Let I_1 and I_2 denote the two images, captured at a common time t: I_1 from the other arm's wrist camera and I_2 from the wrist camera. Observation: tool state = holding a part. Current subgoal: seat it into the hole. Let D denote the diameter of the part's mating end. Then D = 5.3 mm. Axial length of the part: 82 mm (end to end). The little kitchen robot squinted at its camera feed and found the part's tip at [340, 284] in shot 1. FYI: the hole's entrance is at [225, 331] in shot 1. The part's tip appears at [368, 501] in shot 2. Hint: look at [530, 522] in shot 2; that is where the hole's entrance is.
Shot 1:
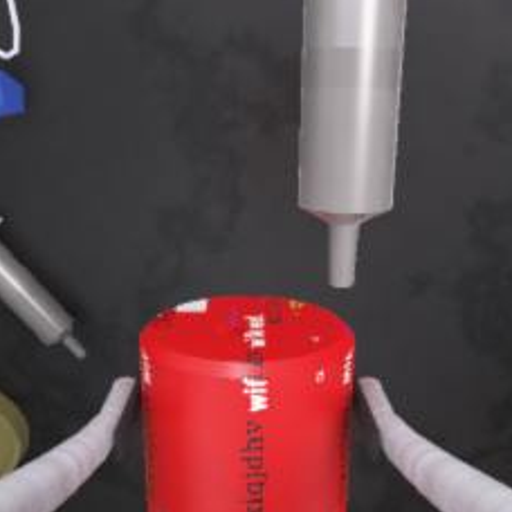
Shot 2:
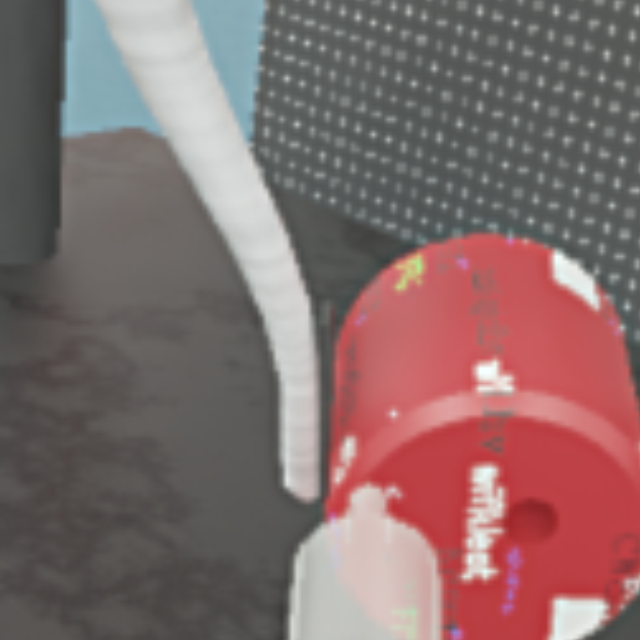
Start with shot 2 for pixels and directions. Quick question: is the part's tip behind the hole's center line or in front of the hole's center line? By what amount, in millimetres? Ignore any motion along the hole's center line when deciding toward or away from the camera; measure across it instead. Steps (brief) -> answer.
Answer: Shot 2: tip at [368, 501], hole at [530, 522]
Shot 1: tip at [340, 284], hole at [225, 331]
Let g be the gap along the axis, d the offset away from shot 2's camera, and s the offset to the right in shot 2
s ≈ -19.8 mm
In shot 2 it looks -4.9 mm out along the axis: 0.59 g + 0.81 d + 0.07 s = -4.9
In shot 1 it looks 8.1 mm out along the axis: 0.94 g + 0.34 d - 0.02 s = 8.1
Solving: g = 13.3 mm, d = -14.0 mm
Answer: 14.0 mm in front
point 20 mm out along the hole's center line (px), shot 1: [224, 232]
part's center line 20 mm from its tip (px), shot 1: [346, 170]
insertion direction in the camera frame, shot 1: [0.00, 0.95, 0.31]
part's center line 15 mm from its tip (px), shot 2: [366, 579]
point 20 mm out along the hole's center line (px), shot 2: [541, 620]
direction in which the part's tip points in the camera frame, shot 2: [0.02, -0.66, 0.75]
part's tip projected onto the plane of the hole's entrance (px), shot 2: [369, 439]
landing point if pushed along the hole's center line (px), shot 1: [337, 353]
